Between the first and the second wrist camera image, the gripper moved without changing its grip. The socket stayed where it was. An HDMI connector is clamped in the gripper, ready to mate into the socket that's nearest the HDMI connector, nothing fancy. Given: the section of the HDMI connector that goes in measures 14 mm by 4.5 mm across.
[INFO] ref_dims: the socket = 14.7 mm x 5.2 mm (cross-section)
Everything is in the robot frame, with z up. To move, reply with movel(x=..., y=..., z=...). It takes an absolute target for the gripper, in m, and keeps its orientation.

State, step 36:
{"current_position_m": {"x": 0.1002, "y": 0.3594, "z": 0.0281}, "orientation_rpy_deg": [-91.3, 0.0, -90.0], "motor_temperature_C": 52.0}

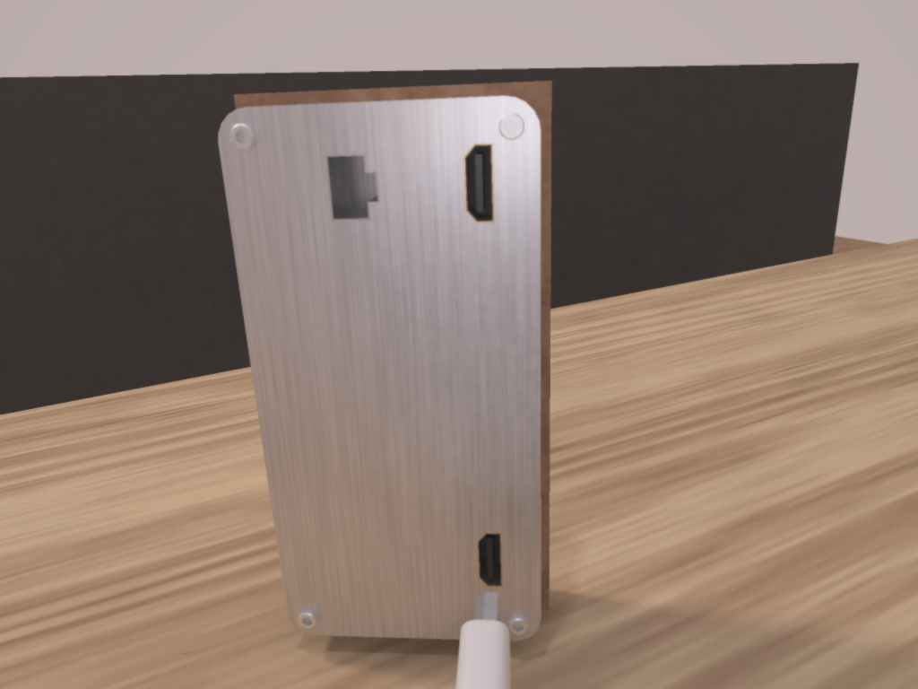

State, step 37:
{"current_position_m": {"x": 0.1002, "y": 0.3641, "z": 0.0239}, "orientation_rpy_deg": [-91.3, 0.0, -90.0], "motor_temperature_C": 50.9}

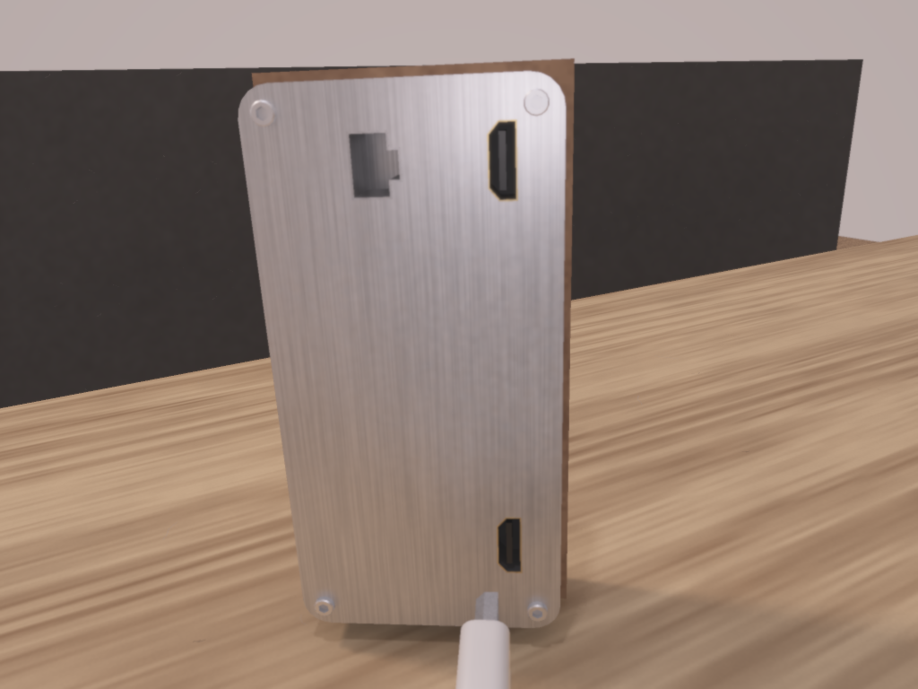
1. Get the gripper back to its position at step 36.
movel(x=0.1002, y=0.3594, z=0.0281)
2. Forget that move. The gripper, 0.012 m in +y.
movel(x=0.1002, y=0.3761, z=0.0239)
